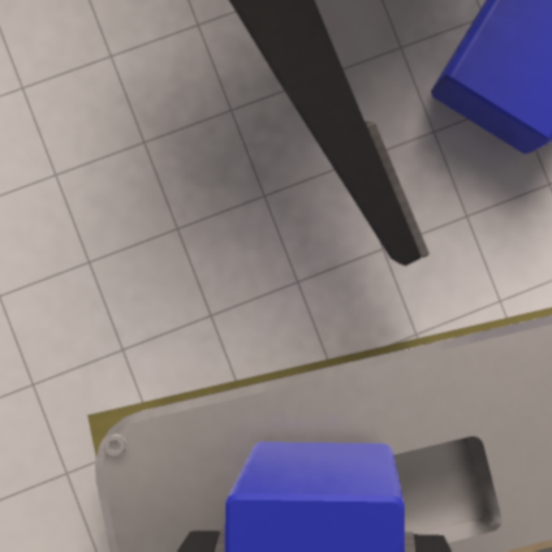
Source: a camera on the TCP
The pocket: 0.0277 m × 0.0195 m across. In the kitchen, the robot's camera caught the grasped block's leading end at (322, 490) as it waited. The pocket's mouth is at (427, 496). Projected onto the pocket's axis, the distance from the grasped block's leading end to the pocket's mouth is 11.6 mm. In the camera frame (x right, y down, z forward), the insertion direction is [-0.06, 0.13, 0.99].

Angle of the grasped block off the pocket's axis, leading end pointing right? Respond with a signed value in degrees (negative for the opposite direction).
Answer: 5
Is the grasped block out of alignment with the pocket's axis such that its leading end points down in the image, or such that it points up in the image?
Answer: Up
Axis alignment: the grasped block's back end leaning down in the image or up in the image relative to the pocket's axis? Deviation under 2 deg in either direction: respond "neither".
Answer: Down
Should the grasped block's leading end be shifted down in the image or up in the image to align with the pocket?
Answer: Down
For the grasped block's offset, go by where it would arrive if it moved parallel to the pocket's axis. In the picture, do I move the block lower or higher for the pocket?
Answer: Move it lower in the picture.
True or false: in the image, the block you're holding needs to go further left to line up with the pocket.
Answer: False
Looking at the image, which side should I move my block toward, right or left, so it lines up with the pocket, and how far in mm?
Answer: Right, 22.1 mm
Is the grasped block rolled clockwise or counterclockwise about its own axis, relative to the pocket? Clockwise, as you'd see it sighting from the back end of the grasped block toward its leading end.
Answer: Clockwise
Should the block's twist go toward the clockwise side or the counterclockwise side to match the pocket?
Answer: counterclockwise
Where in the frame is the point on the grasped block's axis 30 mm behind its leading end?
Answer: (316, 535)
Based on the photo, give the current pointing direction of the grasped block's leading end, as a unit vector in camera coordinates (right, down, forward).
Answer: [0.03, 0.00, 1.00]
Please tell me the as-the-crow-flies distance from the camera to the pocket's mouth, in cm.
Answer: 20.7 cm
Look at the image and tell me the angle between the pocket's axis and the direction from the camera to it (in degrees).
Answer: 12 deg
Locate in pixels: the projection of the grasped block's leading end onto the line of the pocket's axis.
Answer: (437, 504)
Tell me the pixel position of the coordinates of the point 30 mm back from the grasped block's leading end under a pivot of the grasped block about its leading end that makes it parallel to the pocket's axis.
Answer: (334, 512)
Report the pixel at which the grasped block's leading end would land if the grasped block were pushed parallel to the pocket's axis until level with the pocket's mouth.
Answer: (318, 484)
